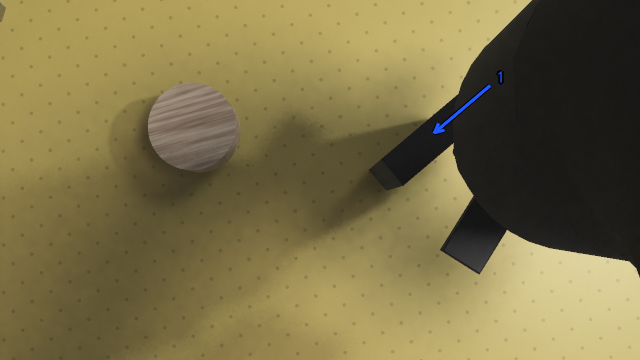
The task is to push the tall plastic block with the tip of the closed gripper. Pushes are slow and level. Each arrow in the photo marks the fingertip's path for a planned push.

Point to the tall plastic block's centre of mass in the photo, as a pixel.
[418, 148]
